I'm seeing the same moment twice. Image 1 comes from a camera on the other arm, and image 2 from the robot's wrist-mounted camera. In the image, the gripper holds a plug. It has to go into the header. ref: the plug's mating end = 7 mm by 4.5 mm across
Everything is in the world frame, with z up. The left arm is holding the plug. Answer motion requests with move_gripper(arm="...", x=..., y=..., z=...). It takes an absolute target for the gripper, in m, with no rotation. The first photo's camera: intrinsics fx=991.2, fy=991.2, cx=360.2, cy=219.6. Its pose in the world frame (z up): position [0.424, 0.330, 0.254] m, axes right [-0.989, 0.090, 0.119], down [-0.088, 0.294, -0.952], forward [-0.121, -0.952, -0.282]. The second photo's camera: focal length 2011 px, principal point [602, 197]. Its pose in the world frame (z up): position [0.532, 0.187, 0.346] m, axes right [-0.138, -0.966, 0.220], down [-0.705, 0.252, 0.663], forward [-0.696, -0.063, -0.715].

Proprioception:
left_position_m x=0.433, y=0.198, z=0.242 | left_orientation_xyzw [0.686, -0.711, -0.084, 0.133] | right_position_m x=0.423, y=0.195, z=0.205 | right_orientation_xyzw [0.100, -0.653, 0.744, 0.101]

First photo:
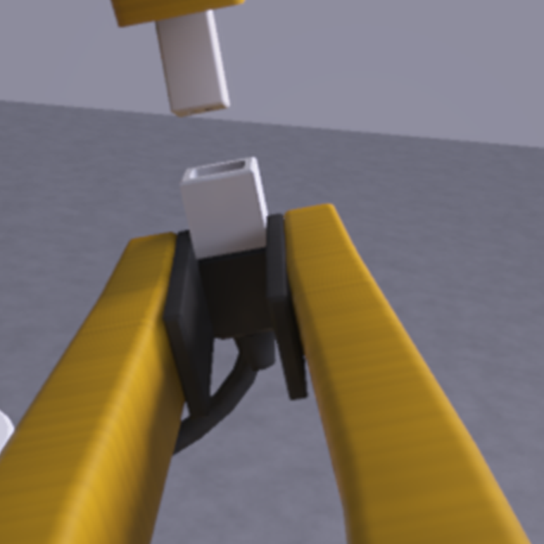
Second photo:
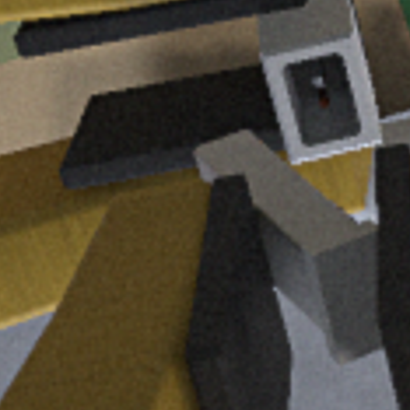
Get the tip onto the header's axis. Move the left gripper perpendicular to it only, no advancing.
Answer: move_gripper(arm="left", x=0.433, y=0.190, z=0.242)
